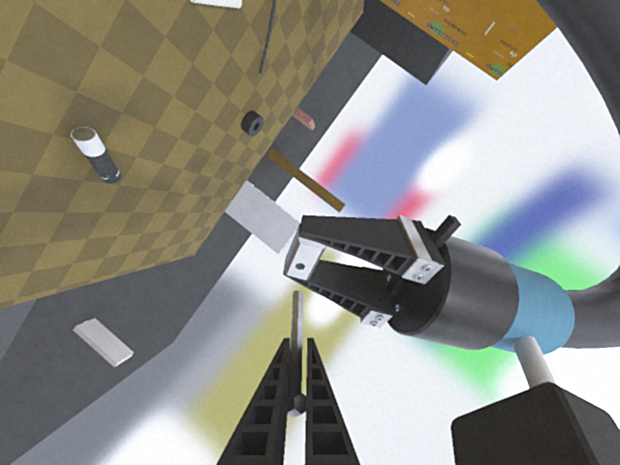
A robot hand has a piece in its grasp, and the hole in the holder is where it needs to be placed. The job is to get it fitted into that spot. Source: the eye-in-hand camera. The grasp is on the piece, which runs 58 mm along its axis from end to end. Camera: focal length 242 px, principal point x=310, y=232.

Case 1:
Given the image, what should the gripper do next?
Tilt the piece's rear end 3° left and 11° towards the camera, pivoting on its tip. Roll it 8° clockwise, as seen from its rear end. Then push it straight in.
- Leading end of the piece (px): x=298, y=292
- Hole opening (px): x=300, y=266
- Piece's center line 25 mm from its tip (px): x=296, y=337
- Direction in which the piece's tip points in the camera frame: [0.00, -0.76, 0.65]
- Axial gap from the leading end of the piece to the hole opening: 20.3 mm
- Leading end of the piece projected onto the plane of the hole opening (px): x=300, y=266
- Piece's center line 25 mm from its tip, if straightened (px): x=294, y=333
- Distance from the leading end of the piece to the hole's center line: 0.1 mm
